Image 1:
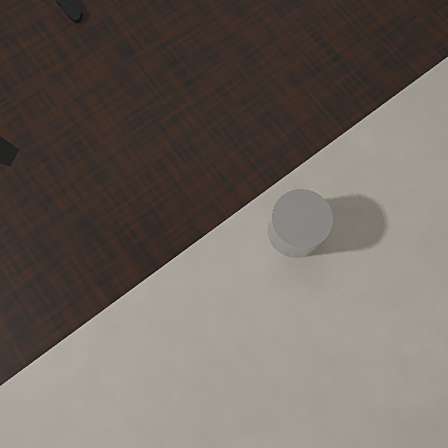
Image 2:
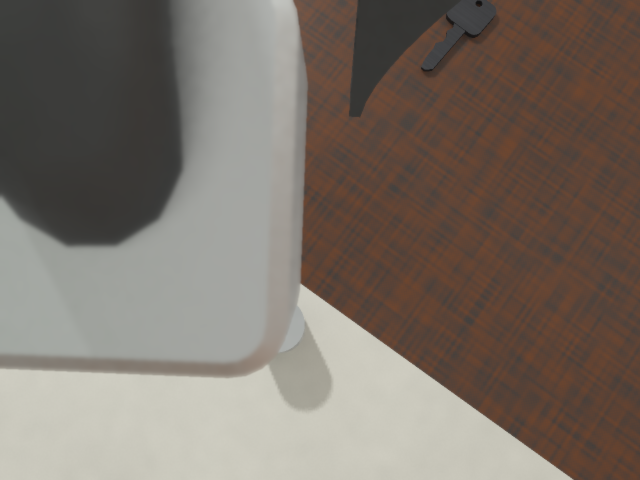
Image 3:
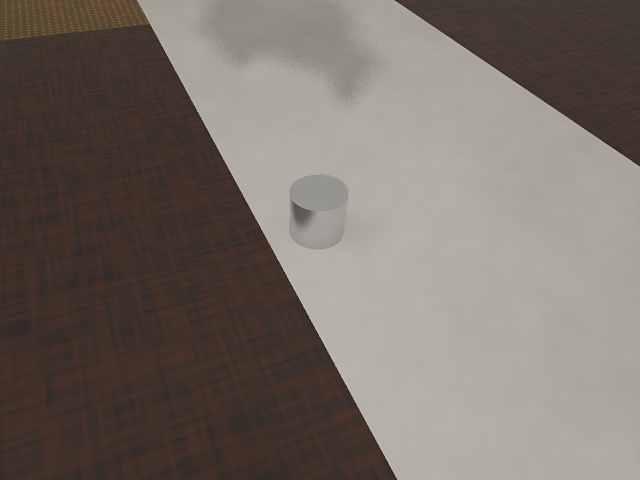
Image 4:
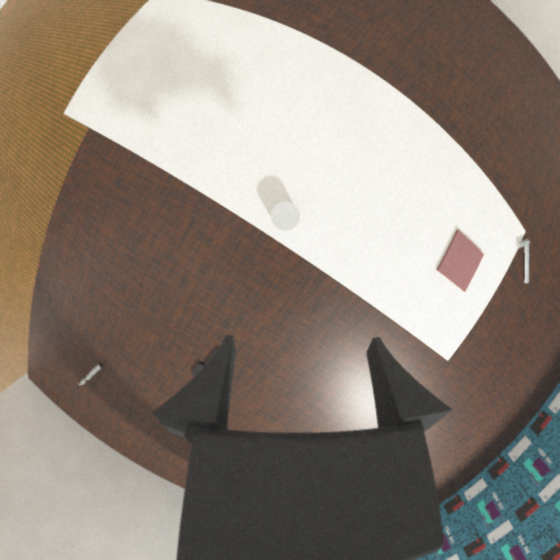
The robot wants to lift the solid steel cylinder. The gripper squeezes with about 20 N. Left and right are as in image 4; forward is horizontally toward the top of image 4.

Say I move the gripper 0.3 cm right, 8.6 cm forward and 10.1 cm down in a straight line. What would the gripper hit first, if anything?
Nothing
